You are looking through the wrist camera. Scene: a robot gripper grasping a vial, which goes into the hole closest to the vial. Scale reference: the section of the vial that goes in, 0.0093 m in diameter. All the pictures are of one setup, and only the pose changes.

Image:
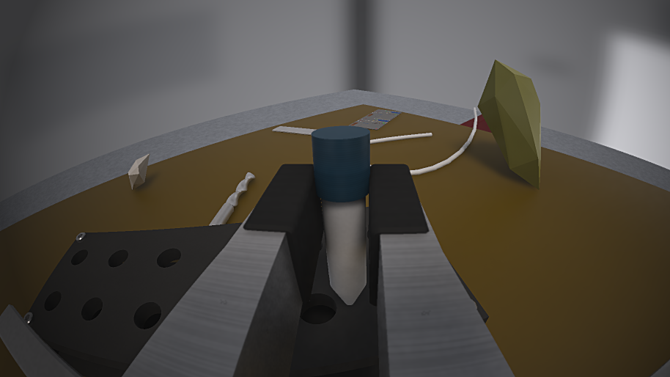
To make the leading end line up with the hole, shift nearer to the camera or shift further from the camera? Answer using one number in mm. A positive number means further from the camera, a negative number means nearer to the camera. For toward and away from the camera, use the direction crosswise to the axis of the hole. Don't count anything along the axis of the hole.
2.0

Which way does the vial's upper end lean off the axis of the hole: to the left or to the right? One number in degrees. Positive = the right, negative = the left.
0

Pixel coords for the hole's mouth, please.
(317,308)

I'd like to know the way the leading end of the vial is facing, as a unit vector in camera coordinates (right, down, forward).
[0.01, 0.94, 0.35]

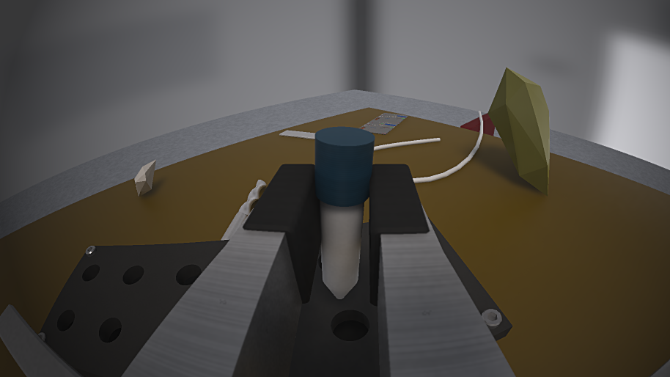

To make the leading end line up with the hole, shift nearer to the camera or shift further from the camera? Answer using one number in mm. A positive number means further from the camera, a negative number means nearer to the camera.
-4.8

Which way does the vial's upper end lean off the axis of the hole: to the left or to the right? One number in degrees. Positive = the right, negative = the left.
4

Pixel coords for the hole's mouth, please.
(350,324)

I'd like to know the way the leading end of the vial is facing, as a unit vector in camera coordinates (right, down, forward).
[-0.07, 0.90, 0.42]

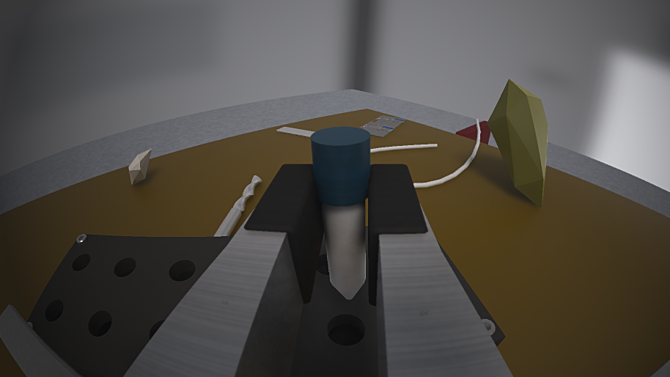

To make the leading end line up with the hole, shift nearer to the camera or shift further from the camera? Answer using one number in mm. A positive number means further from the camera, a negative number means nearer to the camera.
-5.5

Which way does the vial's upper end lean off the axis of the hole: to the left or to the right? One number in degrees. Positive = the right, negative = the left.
-4

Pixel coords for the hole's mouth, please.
(346,329)

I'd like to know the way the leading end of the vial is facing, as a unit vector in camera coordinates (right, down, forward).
[0.00, 0.91, 0.42]

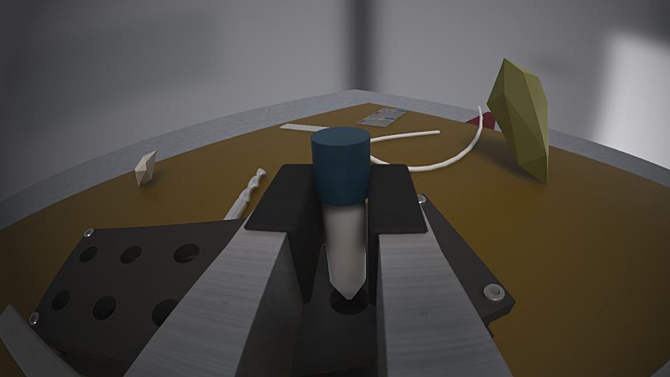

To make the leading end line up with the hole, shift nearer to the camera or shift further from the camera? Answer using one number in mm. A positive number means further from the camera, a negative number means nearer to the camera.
0.0

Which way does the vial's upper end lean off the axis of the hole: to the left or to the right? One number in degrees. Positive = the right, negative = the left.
0

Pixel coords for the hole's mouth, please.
(349,299)

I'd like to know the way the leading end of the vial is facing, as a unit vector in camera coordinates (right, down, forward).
[0.00, 0.91, 0.42]

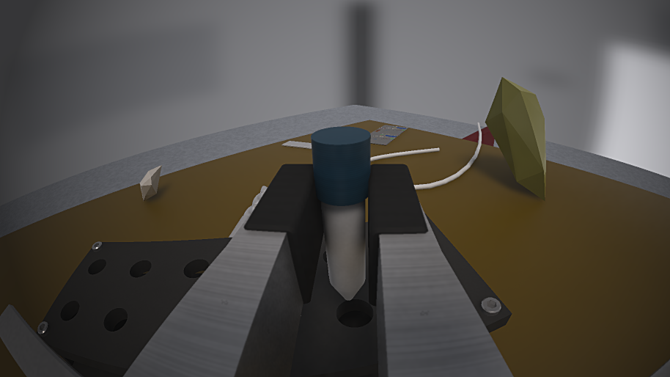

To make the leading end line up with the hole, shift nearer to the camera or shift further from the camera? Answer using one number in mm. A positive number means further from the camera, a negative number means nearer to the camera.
0.6

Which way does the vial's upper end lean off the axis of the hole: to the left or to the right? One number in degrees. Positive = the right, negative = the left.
0

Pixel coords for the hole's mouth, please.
(354,312)

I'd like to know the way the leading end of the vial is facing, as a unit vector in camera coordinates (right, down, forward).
[0.00, 0.91, 0.41]

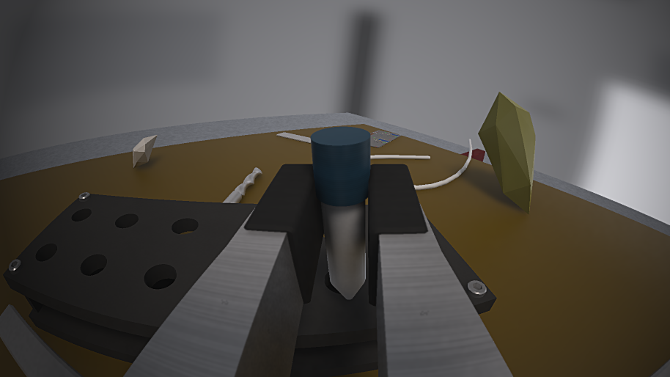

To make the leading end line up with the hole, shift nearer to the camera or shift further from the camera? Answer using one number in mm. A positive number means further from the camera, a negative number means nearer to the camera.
6.5

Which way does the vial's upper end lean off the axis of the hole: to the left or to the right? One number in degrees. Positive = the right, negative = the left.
-7

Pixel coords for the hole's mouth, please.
(342,280)

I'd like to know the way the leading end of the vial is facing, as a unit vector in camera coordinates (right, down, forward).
[0.00, 0.91, 0.42]

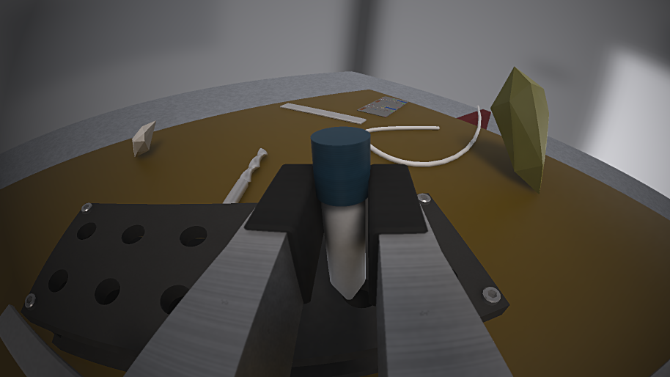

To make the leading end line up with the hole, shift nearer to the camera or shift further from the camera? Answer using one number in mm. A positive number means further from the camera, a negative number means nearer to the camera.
4.3

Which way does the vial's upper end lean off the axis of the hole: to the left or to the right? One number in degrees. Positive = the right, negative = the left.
-7

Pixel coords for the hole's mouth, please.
(360,292)

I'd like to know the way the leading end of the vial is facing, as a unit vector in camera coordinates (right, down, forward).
[0.00, 0.91, 0.42]

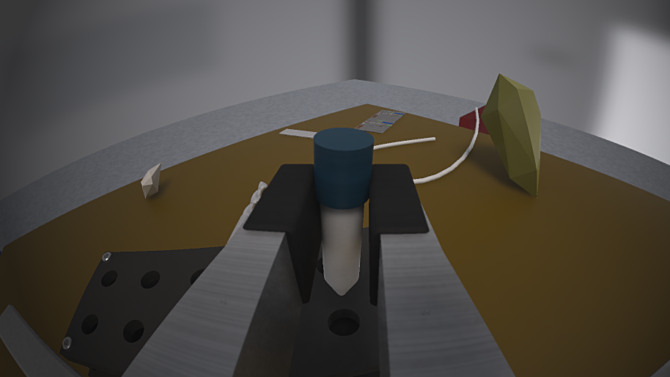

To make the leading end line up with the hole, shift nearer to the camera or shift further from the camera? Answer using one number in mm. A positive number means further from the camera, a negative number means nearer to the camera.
1.5

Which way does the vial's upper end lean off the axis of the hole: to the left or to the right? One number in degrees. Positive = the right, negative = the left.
3

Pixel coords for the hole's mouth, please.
(343,322)

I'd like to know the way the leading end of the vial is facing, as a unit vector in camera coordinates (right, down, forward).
[-0.06, 0.88, 0.47]
